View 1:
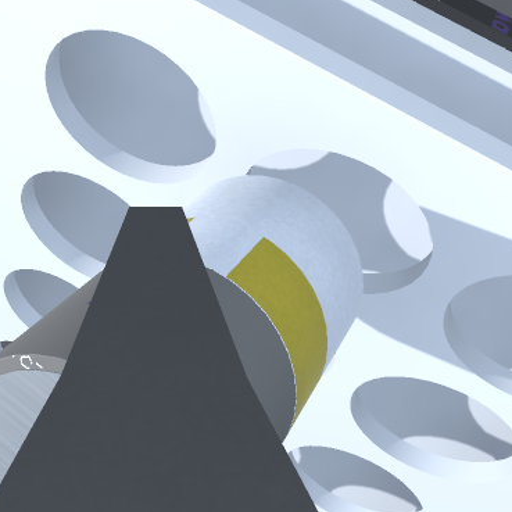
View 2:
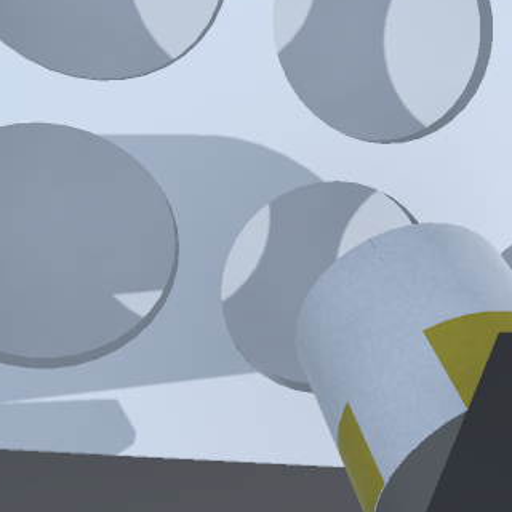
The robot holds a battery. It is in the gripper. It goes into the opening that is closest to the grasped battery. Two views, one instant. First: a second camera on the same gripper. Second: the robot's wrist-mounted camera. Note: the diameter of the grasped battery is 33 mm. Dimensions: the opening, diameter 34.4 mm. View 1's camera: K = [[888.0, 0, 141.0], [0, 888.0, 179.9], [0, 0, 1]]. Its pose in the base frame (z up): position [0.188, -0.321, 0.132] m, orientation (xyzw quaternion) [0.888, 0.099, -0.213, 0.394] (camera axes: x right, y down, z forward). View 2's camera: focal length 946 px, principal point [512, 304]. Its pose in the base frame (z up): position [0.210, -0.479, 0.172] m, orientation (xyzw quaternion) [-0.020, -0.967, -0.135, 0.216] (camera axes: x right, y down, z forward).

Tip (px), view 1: [263, 269]
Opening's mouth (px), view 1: [331, 225]
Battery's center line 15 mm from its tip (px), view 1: [229, 308]
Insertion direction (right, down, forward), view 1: [0.46, -0.66, 0.60]
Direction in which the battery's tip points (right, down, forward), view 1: [0.46, -0.31, 0.83]
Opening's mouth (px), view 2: [334, 290]
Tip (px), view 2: [405, 314]
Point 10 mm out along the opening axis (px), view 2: [351, 306]
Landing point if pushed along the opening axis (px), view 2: [375, 290]
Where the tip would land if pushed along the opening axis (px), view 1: [295, 208]
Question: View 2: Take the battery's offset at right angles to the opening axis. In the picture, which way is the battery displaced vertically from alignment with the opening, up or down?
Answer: Down
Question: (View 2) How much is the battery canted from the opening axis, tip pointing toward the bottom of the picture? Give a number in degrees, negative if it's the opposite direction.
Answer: -24.0
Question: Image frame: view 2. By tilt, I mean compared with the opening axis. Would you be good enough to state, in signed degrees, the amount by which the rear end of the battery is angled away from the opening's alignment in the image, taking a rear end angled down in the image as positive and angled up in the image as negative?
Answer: +24.0°
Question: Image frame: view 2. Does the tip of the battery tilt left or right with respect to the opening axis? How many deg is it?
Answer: Left, 2.5°
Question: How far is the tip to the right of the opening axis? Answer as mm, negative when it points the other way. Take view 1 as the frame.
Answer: -7
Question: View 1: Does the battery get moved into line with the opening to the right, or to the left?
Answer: right
